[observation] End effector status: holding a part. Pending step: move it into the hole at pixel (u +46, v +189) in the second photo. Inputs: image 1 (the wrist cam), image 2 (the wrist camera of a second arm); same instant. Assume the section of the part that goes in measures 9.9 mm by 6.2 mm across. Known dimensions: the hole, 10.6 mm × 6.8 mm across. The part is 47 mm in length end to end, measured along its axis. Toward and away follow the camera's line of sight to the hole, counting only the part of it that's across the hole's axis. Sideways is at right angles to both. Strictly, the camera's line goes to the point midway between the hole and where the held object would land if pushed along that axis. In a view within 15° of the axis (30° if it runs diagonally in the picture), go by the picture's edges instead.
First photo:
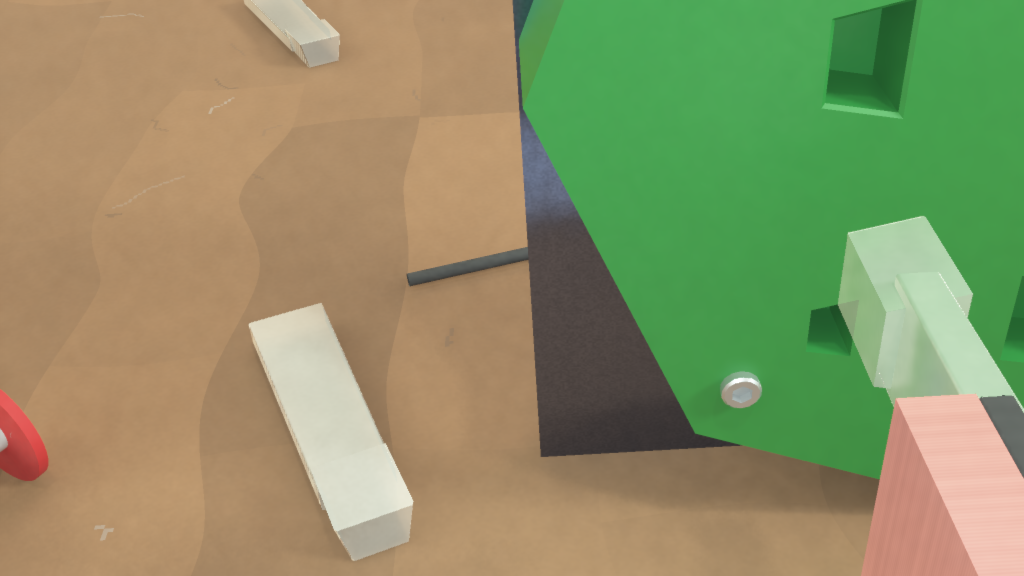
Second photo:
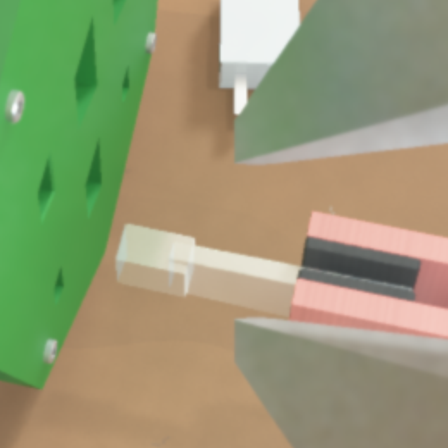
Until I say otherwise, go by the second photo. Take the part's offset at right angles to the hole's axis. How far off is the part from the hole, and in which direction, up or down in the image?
7.9 mm down
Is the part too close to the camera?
No.
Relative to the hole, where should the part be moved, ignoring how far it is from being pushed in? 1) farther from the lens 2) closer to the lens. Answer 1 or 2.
2
